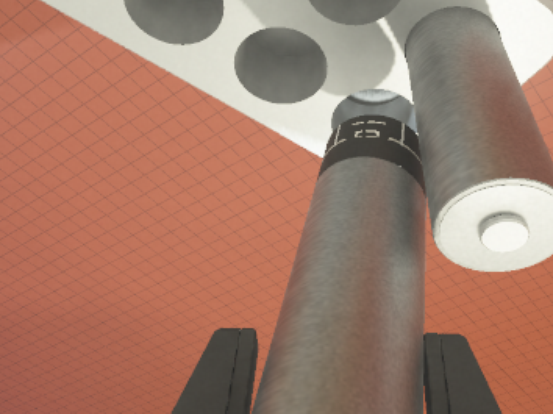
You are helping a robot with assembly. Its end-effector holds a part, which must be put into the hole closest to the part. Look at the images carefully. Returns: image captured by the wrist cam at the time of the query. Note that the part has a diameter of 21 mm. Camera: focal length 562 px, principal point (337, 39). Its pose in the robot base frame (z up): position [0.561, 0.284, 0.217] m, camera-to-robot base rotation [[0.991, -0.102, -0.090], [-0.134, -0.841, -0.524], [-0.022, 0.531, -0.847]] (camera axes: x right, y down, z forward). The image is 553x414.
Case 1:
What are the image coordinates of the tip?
(375, 156)
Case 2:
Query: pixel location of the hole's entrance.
(374, 123)
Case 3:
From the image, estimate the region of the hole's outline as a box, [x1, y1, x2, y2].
[331, 88, 419, 156]
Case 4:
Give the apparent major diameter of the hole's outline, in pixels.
88
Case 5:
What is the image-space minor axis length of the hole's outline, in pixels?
67
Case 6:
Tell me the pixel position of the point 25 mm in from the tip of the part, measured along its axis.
(362, 247)
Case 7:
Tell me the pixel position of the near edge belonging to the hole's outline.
(373, 88)
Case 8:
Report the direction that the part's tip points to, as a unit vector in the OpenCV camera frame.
[0.15, -0.43, 0.89]
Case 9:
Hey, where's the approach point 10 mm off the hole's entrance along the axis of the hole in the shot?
(376, 152)
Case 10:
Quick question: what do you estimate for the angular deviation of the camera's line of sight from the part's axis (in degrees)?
38
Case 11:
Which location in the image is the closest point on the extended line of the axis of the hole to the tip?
(378, 184)
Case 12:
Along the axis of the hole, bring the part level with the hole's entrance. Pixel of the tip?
(372, 97)
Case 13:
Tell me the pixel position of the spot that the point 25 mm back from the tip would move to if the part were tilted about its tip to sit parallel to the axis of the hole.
(381, 260)
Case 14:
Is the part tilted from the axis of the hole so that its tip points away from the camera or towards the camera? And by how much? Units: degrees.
7 degrees away
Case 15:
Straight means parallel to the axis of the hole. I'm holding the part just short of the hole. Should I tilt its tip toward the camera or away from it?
Toward the camera.
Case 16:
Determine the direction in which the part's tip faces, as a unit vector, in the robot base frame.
[0.11, -0.12, -0.99]
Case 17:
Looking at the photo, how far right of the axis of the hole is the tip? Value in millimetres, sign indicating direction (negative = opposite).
-0.2
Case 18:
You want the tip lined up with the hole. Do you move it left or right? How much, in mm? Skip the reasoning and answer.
0.2 mm right
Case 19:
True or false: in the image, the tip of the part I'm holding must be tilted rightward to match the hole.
False
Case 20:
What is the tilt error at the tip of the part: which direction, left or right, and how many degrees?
Right, 7°
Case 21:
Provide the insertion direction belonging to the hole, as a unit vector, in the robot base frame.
[0.00, 0.00, -1.00]
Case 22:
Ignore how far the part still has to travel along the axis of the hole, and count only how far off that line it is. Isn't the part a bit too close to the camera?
Yes
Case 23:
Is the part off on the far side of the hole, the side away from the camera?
No
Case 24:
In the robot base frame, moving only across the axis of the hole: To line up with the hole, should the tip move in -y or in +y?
-y
